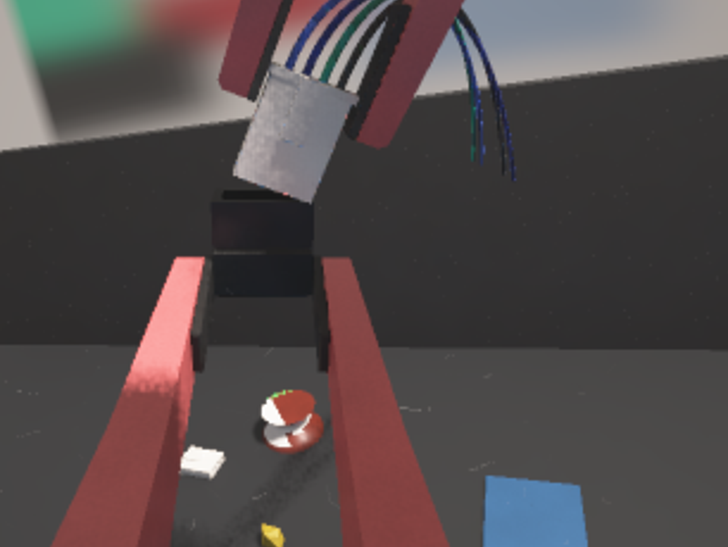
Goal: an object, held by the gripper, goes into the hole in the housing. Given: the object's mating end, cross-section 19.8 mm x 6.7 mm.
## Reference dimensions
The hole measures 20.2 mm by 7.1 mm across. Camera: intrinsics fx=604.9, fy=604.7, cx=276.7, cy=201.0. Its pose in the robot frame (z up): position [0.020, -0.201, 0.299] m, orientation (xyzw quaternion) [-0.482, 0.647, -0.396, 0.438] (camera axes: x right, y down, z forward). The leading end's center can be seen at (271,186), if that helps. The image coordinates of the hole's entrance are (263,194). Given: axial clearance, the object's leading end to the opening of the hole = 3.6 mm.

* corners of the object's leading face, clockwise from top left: (233,168), (309,196), (311,204), (231,175)
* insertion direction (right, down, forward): [0.00, 0.95, 0.32]
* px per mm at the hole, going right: 4.0
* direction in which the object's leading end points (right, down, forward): [-0.36, 0.89, 0.28]
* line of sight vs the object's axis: 75°
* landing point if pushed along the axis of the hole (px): (271,200)
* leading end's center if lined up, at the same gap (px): (262,180)
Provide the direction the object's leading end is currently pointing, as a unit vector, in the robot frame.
[0.07, 0.52, -0.85]
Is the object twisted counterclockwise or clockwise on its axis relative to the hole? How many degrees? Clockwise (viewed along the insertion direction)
0°
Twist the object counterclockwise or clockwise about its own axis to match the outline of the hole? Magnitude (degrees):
0°
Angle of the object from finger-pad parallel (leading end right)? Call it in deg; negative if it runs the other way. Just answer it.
0
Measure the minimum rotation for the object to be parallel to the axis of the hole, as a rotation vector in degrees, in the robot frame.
[-21, 2, -1]
